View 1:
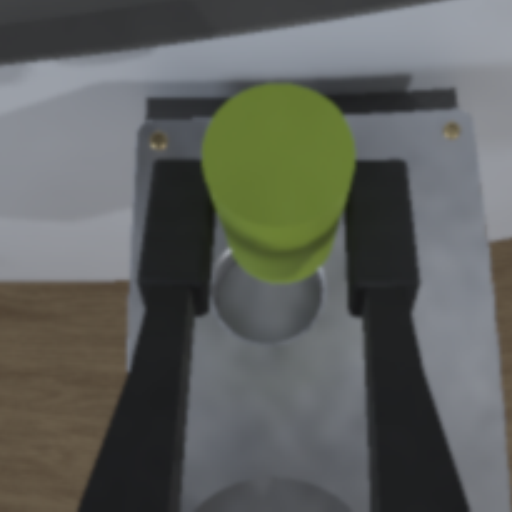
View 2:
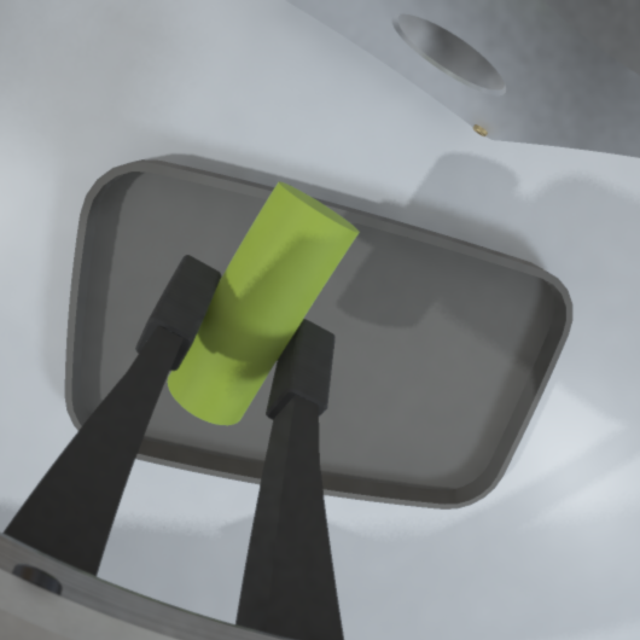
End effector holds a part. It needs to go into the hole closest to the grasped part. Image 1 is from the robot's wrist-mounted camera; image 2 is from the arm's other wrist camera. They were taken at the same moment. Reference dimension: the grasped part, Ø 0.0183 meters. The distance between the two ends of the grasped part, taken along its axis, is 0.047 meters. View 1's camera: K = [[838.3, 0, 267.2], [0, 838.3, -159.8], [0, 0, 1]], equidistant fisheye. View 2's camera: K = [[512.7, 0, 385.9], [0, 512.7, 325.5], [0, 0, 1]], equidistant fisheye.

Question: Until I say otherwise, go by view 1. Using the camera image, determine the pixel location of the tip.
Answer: (281, 232)
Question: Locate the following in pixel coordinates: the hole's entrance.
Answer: (267, 290)
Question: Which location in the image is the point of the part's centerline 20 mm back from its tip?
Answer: (280, 205)
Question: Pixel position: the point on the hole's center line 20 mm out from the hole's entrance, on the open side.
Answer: (265, 276)
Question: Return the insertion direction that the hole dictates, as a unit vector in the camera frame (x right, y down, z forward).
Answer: [0.02, 0.62, 0.78]
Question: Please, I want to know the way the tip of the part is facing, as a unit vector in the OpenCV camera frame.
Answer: [0.02, 0.62, 0.78]
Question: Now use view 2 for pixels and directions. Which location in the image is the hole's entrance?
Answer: (448, 55)
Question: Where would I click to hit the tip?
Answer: (319, 206)
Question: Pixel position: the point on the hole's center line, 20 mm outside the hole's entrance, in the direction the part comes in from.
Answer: (387, 142)
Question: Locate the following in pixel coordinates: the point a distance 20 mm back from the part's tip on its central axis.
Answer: (265, 292)
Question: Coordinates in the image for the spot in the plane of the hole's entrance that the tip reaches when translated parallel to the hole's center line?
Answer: (427, 49)
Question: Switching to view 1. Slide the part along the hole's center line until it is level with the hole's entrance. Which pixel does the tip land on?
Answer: (282, 266)
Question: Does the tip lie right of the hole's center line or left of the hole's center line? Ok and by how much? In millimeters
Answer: 3.1 mm right
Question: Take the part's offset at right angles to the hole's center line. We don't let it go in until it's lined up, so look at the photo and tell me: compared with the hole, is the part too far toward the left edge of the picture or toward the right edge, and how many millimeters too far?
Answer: Toward the right edge, 3.1 mm
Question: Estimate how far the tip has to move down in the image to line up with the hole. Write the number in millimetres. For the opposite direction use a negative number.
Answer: 5.3
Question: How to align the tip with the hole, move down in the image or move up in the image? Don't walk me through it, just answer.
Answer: Down
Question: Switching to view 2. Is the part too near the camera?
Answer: No
